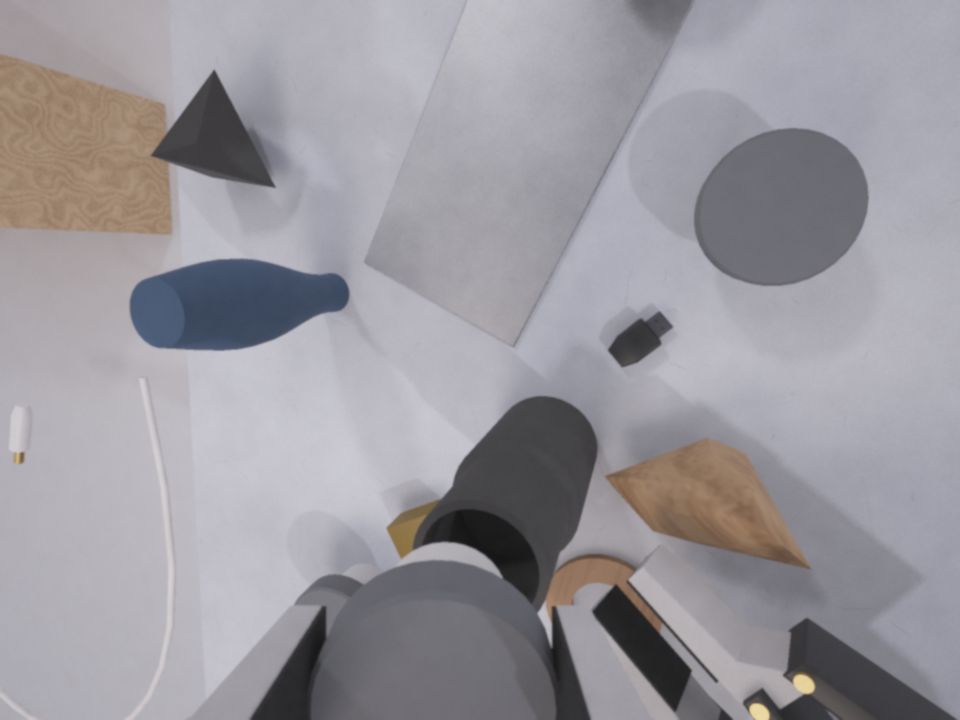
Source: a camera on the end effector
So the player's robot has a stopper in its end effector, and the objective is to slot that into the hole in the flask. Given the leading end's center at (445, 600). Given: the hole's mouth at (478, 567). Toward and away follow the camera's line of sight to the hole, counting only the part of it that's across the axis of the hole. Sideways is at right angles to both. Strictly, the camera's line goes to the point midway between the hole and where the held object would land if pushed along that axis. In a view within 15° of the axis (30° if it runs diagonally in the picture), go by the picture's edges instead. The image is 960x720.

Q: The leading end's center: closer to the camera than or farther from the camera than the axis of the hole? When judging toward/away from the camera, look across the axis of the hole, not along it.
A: Farther

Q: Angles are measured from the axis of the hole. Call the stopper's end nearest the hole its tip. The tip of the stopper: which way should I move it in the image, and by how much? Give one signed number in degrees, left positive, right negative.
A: -14°

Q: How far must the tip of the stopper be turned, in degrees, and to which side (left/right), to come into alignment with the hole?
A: 14 degrees, right

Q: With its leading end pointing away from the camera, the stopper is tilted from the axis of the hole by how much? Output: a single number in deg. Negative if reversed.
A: 11

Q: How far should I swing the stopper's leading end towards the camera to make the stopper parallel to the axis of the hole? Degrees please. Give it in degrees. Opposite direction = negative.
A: 11
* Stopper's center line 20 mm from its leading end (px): (439, 657)
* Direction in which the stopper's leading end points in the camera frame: [0.00, -0.13, 0.99]
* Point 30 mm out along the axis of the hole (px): (435, 645)
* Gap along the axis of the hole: 15 mm
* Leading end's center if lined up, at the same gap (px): (459, 601)
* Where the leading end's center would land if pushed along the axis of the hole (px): (465, 566)
